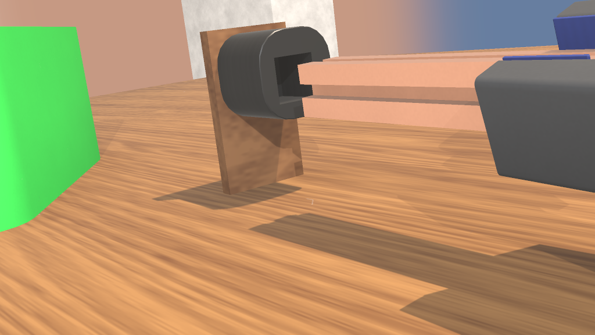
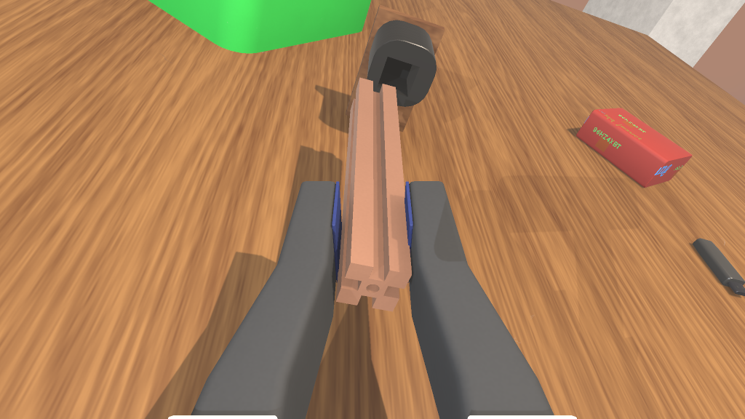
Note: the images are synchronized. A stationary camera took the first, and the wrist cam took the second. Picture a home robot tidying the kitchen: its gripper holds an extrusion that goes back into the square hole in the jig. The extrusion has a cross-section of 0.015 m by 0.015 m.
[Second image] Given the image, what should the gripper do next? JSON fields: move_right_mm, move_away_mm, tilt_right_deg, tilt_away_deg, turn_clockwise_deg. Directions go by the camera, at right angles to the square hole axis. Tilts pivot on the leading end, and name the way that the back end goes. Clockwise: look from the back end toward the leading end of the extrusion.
{"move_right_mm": 10.9, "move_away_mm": 2.6, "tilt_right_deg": -2, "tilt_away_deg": -1, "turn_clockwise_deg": 2}
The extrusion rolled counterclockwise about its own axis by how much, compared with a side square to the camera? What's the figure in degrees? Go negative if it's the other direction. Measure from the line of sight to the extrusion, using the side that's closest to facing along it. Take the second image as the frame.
-16.1
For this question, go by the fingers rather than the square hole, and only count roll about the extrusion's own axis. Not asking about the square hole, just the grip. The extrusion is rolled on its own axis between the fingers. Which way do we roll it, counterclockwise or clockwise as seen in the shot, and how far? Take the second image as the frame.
Counterclockwise, 16.0°
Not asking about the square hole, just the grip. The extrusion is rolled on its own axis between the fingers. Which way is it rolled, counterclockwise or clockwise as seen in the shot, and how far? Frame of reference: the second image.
Clockwise, 16.0°
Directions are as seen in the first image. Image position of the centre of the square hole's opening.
x=295, y=77
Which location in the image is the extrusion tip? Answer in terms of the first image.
x=320, y=86
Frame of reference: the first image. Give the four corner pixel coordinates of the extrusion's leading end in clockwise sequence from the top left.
x=297, y=64, x=336, y=56, x=342, y=106, x=304, y=116
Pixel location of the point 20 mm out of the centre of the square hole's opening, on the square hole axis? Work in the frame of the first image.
x=333, y=77
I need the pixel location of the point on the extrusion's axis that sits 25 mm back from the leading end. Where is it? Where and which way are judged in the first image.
x=382, y=87
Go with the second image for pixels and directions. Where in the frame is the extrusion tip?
x=372, y=98
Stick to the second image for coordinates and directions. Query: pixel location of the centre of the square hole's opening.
x=398, y=77
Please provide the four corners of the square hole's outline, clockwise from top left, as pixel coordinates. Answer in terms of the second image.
x=387, y=56, x=419, y=67, x=407, y=97, x=376, y=87
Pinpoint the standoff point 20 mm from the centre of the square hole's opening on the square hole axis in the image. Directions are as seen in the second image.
x=398, y=96
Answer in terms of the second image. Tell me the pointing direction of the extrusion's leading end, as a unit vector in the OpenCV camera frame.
[0.00, -0.65, 0.76]
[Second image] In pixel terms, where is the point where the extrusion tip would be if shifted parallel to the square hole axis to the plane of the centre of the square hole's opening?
x=374, y=71
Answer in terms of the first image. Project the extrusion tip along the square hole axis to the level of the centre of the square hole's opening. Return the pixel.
x=268, y=85
